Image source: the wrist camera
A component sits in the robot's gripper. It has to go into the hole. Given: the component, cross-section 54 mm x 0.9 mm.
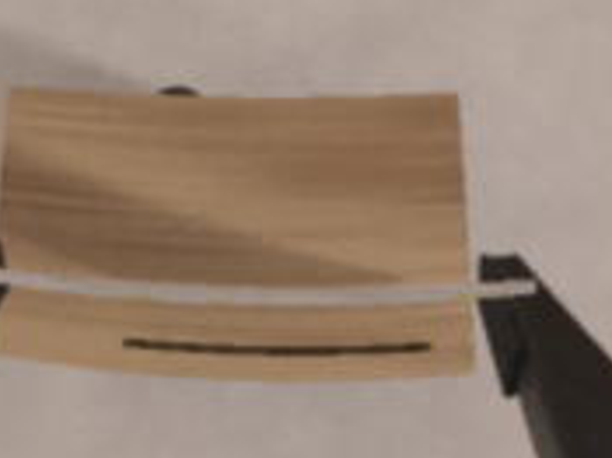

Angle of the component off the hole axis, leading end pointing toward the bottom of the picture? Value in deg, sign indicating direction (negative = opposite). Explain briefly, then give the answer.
Leading end at (278, 290)
50 mm back along its center line: (240, 293)
If it were straight, that would be at (249, 300)
The difference has a component of 6.5 px toward the top of the picture
At about 7.95 px/mm, that's 6.5 / 7.95 = 0.8 mm
Its tail end leans asin(0.8 / 50) = 1° that way, so its leading end points toward the bottom of the picture
So: 1
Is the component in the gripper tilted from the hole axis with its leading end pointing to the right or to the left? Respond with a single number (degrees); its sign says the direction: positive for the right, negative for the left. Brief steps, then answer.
Leading end at (278, 290)
50 mm back along its center line: (240, 293)
If it were straight, that would be at (249, 300)
The difference has a component of 8.9 px to the left
At about 8.52 px/mm, that's 8.9 / 8.52 = 1.0 mm
Its tail end leans asin(1.0 / 50) = 1° that way, so its leading end points to the right
So: 1
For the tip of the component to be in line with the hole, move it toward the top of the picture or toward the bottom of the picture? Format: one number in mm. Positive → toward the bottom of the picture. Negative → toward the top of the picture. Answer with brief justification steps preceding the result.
Leading end at (278, 290), hole at (274, 351)
Gap along the axis ≈ 2.1 mm
Pushed straight in, it lands at (279, 289)
Its miss has a component of 61.3 px toward the top of the picture
Scale that way ≈ 5.23 px/mm
Offset = 61.3 / 5.23 = 11.7 mm
So: 11.7
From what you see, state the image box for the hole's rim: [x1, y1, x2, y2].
[124, 337, 429, 351]
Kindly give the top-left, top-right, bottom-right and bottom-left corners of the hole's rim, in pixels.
(124, 337), (428, 342), (429, 351), (124, 347)
